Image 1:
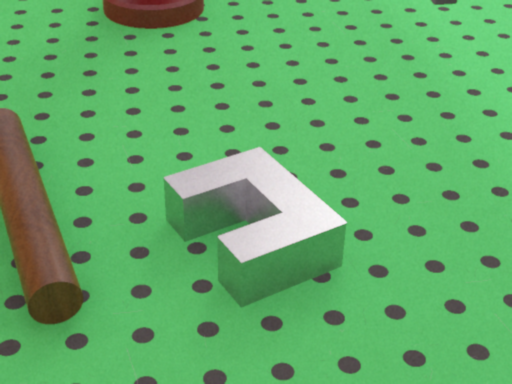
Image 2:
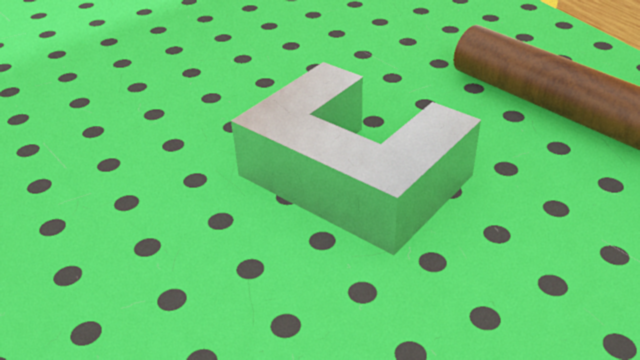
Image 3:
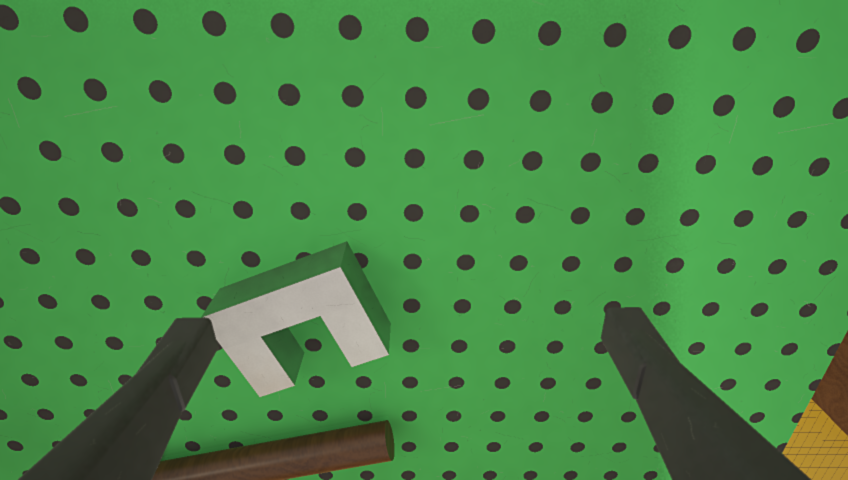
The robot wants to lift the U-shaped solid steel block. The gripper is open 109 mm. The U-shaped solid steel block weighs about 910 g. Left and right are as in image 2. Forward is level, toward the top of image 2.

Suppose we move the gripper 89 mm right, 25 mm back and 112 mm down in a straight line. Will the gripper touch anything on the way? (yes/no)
no
